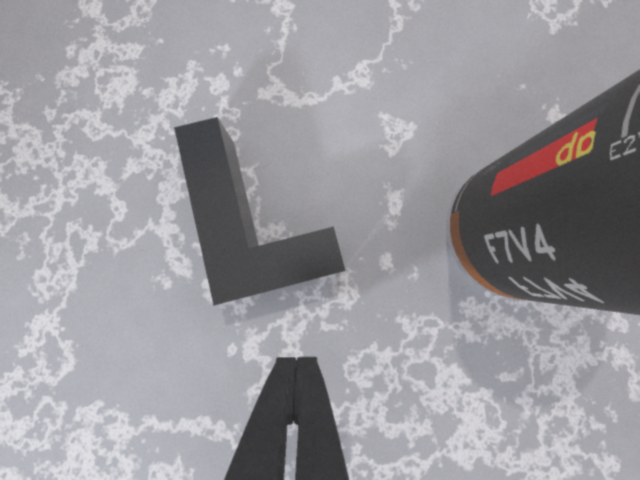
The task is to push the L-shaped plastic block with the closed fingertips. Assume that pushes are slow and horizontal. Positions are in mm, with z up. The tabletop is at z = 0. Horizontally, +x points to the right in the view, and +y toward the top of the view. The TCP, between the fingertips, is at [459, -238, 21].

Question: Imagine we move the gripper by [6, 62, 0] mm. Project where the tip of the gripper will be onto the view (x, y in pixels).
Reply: [311, 226]

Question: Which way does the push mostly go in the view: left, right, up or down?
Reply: up

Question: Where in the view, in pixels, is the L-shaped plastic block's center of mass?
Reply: [248, 228]

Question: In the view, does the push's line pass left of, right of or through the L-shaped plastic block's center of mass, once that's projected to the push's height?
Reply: Right of it

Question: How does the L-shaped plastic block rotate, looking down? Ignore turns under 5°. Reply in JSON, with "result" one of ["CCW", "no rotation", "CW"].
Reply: {"result": "CCW"}

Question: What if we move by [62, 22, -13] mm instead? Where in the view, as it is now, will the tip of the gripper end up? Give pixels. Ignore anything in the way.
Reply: [422, 308]

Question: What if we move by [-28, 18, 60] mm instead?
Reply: [175, 356]
